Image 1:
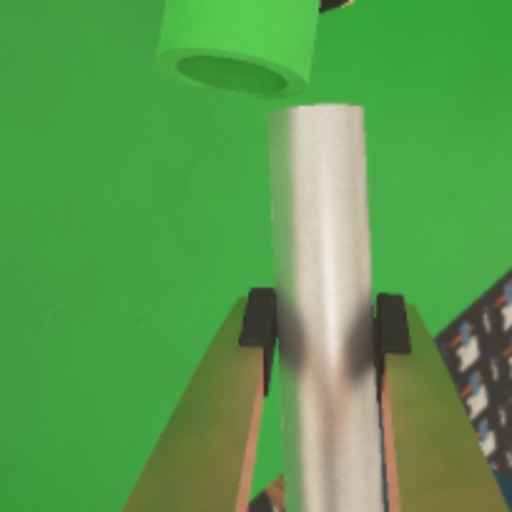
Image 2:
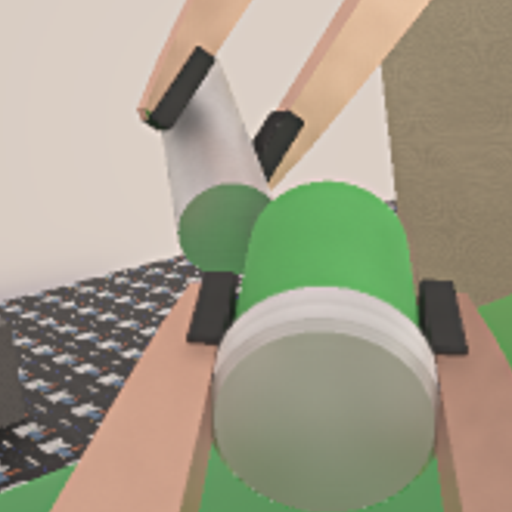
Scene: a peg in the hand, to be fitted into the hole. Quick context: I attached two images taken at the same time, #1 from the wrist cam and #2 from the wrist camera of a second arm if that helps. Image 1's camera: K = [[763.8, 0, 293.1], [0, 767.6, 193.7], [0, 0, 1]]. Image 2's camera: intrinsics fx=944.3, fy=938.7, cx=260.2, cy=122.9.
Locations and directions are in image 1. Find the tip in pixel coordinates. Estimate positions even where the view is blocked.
(314,111)
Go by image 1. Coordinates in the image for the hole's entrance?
(231,75)
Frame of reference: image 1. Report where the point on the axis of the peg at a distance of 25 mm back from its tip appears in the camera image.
(321,242)
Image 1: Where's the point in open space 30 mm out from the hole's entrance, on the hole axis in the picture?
(204,239)
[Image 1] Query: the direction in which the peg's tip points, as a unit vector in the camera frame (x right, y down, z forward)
[-0.05, -1.00, 0.02]
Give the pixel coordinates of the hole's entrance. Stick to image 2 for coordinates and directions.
(328,253)
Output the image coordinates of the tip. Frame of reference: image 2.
(229,230)
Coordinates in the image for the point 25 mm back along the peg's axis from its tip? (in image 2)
(214,173)
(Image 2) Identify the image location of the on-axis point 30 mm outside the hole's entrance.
(330,183)
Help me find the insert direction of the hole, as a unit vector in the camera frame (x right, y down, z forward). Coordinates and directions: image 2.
[-0.08, 0.35, -0.93]
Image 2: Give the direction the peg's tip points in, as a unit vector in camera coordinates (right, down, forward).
[0.15, 0.36, -0.92]
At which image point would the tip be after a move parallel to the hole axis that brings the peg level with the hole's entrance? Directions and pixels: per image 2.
(228,236)
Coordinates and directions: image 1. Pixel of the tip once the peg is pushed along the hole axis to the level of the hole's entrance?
(316,100)
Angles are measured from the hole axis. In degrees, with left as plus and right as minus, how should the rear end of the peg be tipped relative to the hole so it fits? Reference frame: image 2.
-13.4°
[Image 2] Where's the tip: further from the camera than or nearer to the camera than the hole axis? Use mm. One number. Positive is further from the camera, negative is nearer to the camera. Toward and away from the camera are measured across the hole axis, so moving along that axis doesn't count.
-0.6
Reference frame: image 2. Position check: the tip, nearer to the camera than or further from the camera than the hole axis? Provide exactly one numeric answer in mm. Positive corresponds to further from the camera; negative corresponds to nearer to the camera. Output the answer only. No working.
-0.6
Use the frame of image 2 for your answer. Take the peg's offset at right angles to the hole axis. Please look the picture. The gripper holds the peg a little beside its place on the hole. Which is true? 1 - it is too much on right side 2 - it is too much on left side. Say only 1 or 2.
2
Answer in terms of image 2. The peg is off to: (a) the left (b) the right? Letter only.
a
